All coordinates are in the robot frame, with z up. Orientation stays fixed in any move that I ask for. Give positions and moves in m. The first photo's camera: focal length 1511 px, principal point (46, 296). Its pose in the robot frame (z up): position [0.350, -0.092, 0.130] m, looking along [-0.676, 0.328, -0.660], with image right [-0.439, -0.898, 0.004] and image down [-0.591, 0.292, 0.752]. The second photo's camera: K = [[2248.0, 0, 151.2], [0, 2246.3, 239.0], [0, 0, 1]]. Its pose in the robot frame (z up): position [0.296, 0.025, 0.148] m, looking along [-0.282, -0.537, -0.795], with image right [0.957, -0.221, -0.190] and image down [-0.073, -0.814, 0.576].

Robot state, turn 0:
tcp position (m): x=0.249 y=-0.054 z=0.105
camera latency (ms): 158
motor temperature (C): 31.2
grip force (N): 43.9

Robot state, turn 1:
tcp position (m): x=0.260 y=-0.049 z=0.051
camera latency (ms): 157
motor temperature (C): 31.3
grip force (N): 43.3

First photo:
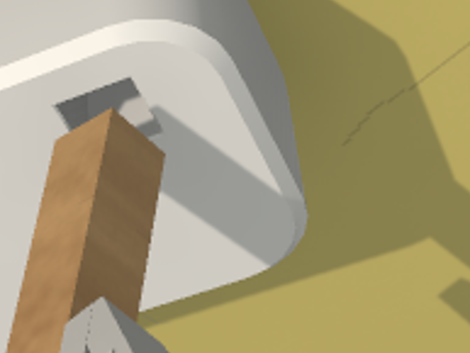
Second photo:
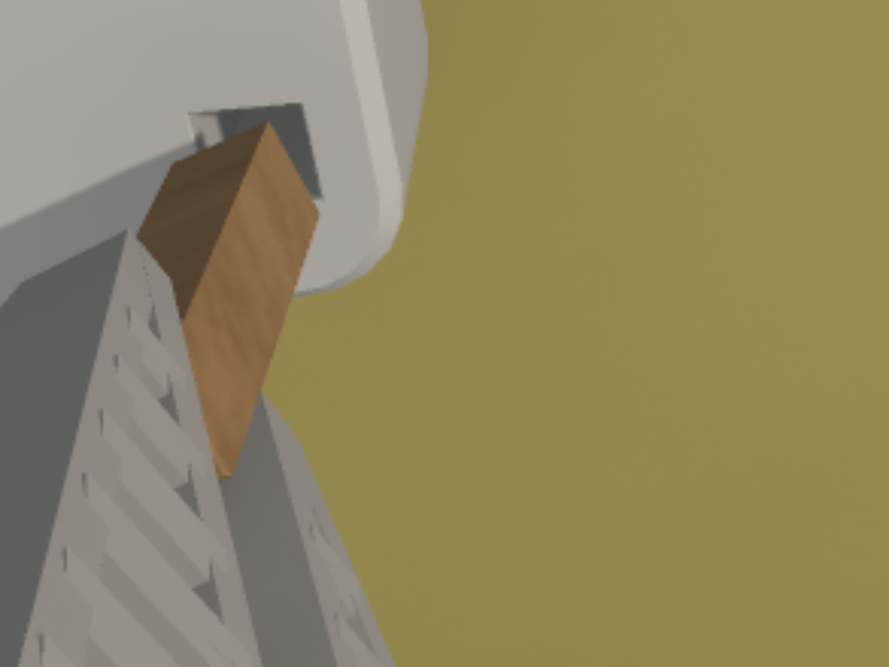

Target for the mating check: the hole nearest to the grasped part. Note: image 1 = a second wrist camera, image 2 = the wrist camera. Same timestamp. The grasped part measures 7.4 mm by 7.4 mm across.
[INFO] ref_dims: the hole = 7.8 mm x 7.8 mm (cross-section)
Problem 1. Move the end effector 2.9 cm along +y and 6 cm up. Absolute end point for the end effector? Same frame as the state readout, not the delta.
x=0.260 y=-0.020 z=0.111
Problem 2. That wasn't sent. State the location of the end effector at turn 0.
x=0.249 y=-0.054 z=0.105
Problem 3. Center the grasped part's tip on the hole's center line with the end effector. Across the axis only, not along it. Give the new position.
x=0.260 y=-0.049 z=0.051
